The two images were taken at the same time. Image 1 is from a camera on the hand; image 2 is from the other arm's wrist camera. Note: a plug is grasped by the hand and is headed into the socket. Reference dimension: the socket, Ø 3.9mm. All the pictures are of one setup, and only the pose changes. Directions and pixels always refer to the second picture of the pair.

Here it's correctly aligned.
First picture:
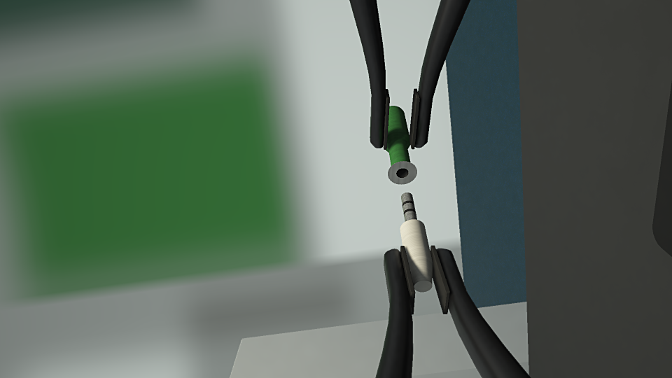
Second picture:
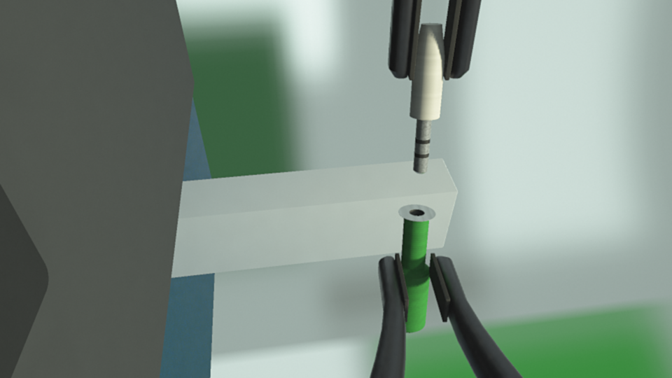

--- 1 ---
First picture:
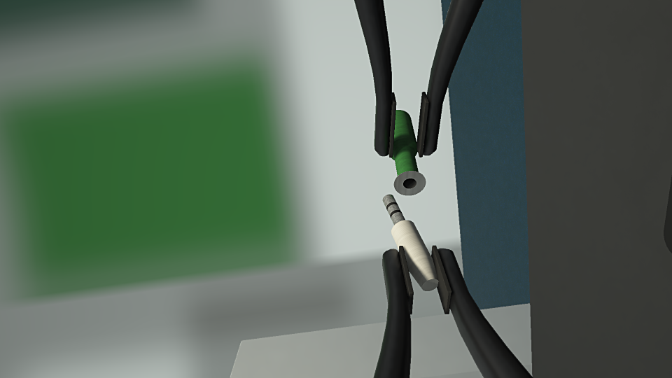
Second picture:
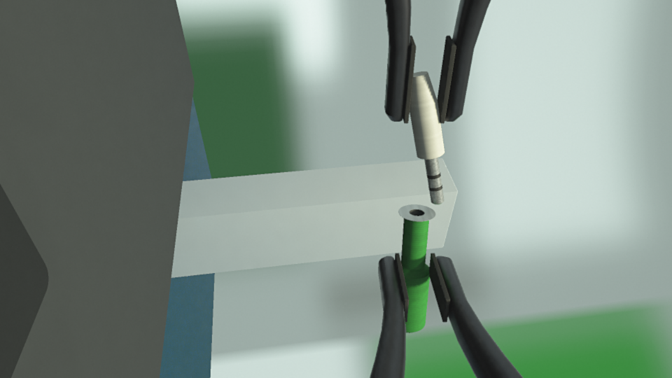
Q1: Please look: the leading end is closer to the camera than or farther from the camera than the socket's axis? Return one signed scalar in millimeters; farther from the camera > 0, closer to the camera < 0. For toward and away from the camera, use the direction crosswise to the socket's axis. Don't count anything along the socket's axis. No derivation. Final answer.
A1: 6.2
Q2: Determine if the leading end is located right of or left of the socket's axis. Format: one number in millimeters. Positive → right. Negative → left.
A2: 5.1
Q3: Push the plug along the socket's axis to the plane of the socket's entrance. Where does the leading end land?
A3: [437, 204]
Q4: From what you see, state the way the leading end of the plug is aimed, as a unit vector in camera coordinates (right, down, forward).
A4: [0.22, 0.89, 0.41]

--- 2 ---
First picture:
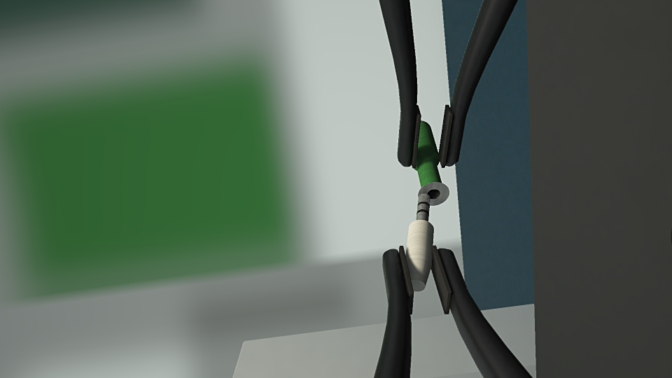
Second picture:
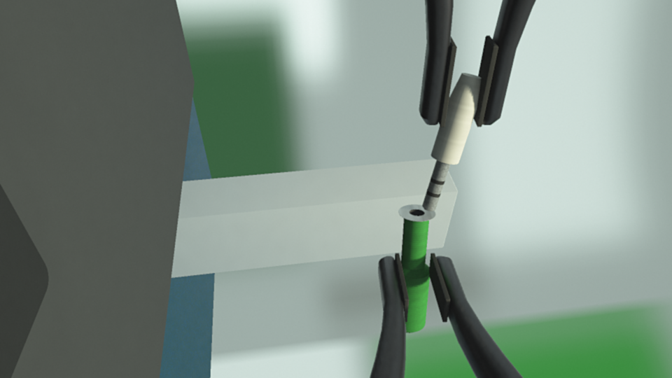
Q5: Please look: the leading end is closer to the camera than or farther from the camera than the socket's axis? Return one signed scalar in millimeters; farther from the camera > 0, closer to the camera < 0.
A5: 0.9
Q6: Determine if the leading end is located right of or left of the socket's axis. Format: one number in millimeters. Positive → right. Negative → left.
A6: 2.7
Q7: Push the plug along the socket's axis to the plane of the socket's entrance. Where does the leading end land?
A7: [428, 212]
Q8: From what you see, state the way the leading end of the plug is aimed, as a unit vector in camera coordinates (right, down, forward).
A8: [-0.20, 0.89, 0.41]

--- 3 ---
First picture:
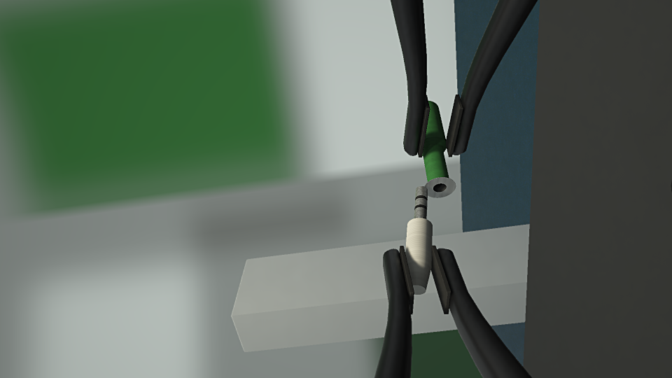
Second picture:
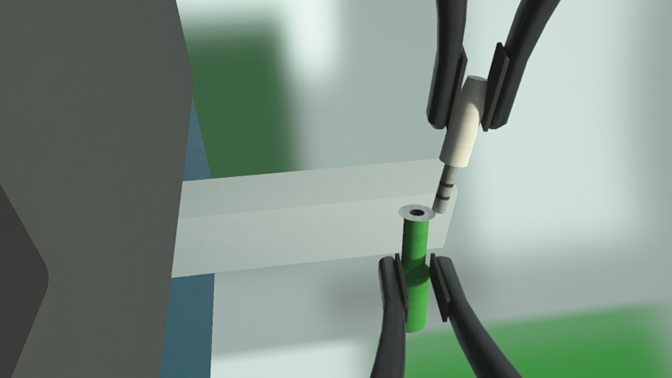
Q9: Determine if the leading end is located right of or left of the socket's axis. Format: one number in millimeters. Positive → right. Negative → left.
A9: 5.2
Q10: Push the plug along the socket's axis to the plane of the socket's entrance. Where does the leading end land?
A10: [438, 212]
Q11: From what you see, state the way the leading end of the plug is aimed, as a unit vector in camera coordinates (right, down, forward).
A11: [-0.16, 0.88, 0.44]

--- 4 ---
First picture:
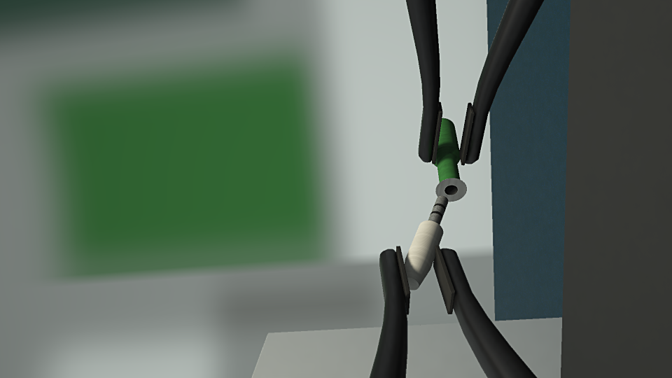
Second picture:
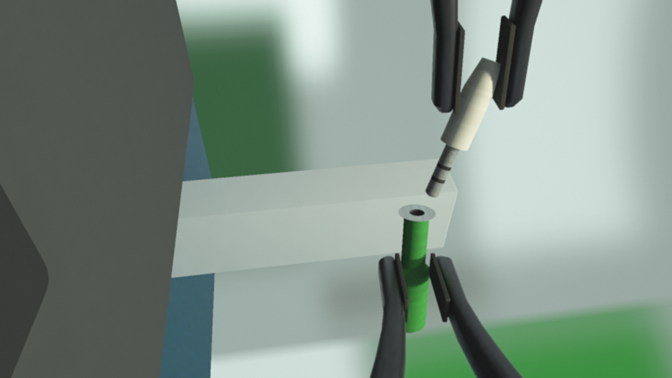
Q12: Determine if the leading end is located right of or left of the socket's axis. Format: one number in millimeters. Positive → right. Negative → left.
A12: 3.1
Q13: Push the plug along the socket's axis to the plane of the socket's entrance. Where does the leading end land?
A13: [429, 213]
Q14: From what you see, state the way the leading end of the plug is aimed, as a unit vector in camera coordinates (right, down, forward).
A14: [-0.31, 0.87, 0.39]

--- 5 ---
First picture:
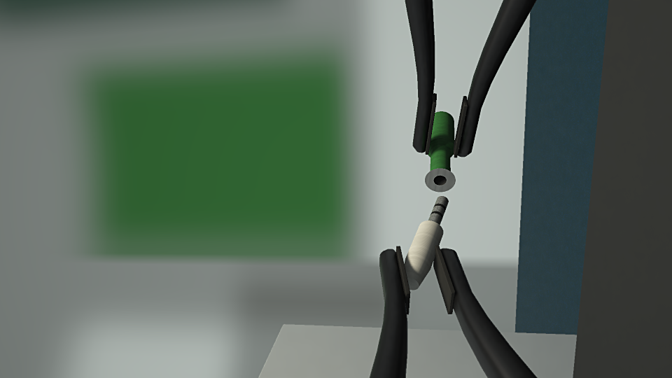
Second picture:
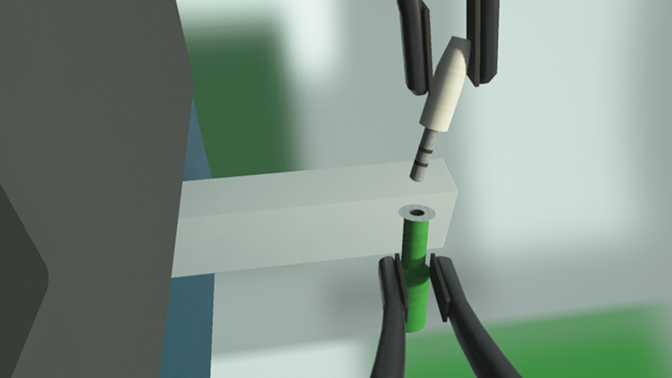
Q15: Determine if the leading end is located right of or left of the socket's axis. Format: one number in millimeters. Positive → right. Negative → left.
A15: -1.0
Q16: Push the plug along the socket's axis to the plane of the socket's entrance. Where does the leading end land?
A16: [413, 212]
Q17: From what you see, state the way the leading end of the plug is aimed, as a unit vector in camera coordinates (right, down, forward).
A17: [-0.23, 0.89, 0.40]
